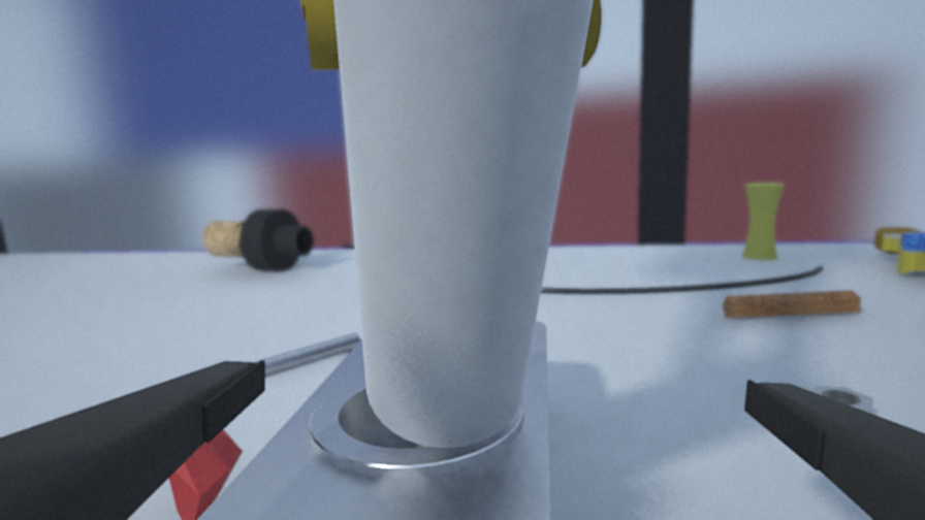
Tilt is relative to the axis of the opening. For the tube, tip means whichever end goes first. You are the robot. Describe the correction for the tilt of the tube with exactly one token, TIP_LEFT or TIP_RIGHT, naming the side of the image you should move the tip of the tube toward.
TIP_RIGHT

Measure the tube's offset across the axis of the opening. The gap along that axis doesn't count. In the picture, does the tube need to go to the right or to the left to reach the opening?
It needs to go to the left.

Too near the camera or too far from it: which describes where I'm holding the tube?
Too near the camera.

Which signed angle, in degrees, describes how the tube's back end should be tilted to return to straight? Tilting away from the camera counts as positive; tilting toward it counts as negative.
+26°

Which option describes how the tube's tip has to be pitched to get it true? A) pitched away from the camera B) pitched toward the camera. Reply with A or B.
B
